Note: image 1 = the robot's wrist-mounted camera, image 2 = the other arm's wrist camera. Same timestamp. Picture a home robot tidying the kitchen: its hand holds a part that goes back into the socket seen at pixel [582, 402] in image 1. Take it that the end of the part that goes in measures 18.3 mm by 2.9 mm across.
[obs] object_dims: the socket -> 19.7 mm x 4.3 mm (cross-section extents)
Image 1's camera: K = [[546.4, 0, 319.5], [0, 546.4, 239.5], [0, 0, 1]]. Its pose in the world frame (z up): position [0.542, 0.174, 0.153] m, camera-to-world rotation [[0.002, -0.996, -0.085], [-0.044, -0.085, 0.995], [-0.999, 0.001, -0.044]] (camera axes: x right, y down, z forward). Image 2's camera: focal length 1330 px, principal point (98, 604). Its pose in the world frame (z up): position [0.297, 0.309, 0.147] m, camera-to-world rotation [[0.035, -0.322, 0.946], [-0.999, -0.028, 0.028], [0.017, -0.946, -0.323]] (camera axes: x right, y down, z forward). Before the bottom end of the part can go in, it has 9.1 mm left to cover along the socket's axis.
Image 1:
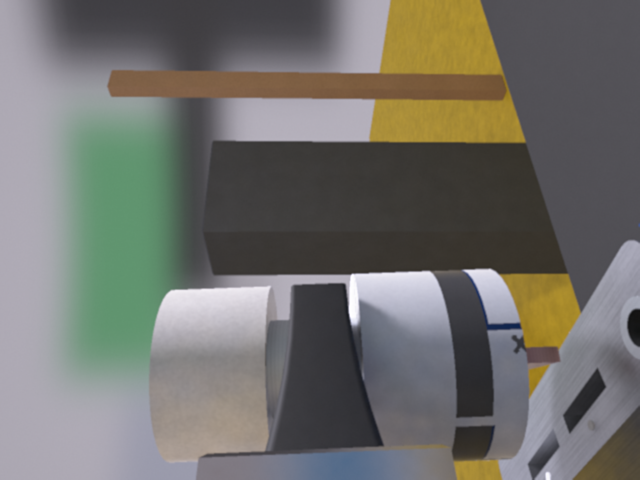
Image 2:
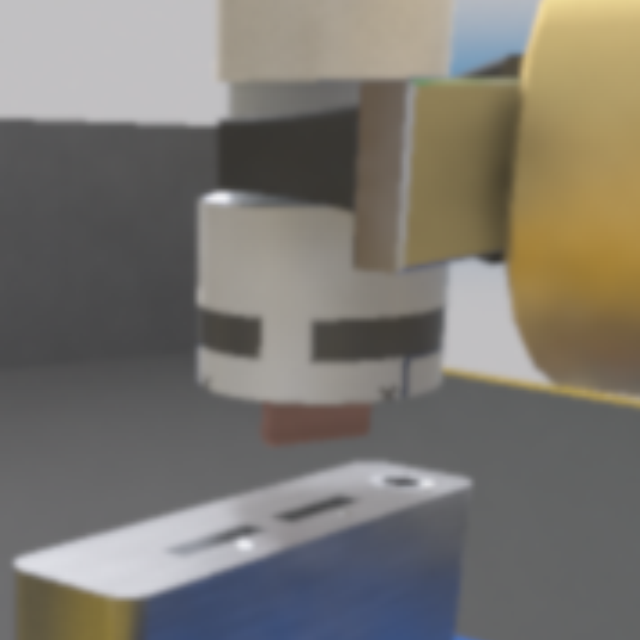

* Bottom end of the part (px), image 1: (541, 359)
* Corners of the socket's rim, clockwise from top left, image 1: (597, 367), (606, 387), (569, 434), (562, 415)
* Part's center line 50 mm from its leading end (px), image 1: (293, 368)
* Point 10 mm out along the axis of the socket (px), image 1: (534, 403)
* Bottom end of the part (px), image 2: (315, 439)
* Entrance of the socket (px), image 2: (316, 508)
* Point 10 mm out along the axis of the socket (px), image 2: (321, 445)
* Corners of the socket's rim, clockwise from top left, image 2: (268, 517), (339, 495), (362, 500), (292, 522)
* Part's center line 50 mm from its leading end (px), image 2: (329, 109)
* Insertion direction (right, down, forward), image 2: [-0.02, 0.95, 0.32]
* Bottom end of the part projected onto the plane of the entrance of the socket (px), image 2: (312, 494)
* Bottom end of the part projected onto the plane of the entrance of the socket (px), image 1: (585, 358)
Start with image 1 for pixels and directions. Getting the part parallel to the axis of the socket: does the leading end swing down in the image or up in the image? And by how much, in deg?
Down, 1°
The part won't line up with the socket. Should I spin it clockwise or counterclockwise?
Spin it 27° counterclockwise.
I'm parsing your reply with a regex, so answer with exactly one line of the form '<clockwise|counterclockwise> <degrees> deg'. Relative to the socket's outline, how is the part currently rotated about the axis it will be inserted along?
clockwise 27 deg
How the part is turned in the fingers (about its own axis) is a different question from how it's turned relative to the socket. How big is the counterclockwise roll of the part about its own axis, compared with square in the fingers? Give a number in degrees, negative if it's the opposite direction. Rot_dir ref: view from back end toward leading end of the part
-26
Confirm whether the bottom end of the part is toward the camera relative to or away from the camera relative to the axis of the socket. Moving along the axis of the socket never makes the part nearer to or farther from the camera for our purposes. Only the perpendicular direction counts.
Toward
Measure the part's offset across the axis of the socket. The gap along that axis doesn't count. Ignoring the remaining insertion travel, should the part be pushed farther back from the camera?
Yes.
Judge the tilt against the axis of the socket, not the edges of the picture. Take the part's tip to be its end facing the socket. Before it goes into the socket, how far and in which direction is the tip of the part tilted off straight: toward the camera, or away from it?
3° toward the camera
